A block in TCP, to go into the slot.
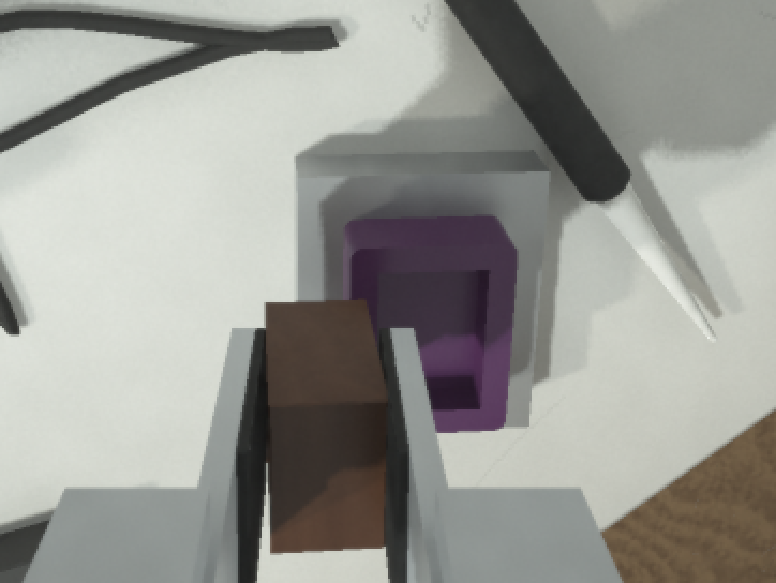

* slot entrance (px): [431, 343]
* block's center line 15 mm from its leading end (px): [322, 430]
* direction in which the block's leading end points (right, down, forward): [-0.08, -0.31, 0.95]
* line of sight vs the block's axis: 33.5°

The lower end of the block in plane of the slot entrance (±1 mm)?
no
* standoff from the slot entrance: 5.3 mm
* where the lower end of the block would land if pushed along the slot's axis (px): [312, 347]

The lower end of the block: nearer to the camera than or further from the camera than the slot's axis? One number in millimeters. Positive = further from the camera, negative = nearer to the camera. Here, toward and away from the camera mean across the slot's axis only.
-4.1

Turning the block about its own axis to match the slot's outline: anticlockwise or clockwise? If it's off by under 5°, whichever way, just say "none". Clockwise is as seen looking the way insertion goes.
none

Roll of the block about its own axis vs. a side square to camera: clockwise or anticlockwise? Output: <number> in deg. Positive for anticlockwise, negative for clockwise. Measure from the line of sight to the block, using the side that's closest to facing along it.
-6.1
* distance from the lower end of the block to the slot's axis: 18.5 mm
